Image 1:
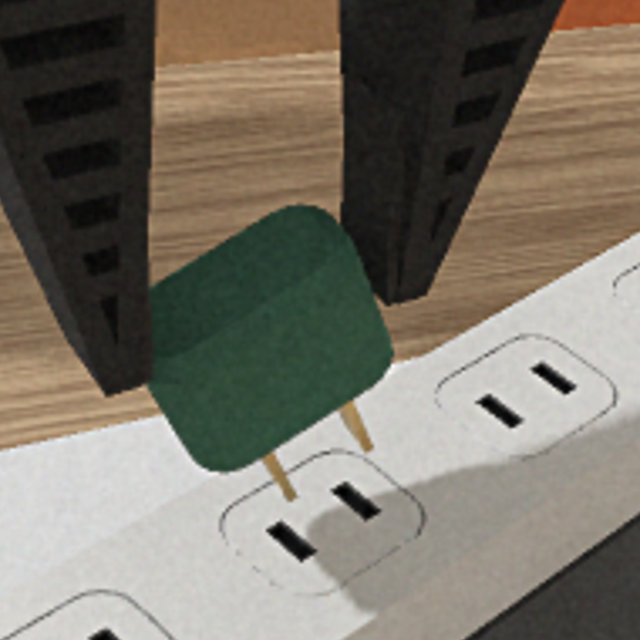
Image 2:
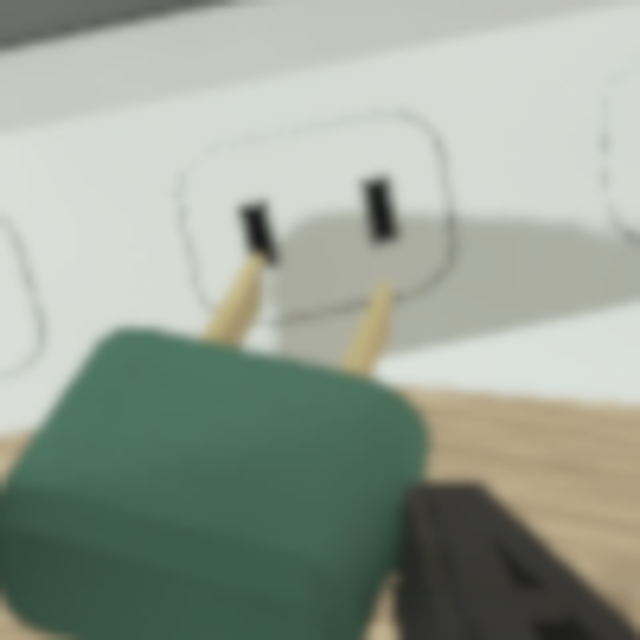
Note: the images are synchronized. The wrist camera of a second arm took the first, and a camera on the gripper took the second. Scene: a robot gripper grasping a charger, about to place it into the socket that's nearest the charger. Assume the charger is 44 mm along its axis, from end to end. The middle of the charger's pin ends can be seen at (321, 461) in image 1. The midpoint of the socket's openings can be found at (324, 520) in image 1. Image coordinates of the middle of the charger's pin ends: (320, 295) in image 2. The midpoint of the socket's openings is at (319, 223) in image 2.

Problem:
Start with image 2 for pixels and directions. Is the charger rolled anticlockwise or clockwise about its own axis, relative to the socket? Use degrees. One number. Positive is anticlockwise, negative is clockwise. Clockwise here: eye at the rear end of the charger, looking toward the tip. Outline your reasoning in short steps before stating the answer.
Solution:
Across its tip, its midline runs from (249, 279) to (392, 310)
Matched to the socket, that would run from (250, 294) to (392, 295)
So it's rolled about 13° clockwise
Answer: -13
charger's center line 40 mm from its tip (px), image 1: (241, 301)
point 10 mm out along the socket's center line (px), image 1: (328, 472)
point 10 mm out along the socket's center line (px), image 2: (332, 273)
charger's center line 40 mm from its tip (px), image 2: (173, 578)
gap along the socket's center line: 13.3 mm
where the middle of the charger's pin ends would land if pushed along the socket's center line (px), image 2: (304, 226)
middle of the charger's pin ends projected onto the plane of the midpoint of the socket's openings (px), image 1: (316, 525)
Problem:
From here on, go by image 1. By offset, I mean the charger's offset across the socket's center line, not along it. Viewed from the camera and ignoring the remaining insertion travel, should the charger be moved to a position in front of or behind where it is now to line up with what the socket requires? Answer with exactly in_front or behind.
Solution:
behind
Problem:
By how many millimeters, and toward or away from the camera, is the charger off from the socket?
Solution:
1.2 mm toward the camera.
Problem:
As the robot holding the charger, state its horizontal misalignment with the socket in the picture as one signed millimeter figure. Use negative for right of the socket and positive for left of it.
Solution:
+1.1 mm
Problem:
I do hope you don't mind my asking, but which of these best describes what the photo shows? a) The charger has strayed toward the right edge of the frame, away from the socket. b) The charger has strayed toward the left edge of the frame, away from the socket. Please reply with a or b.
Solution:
b
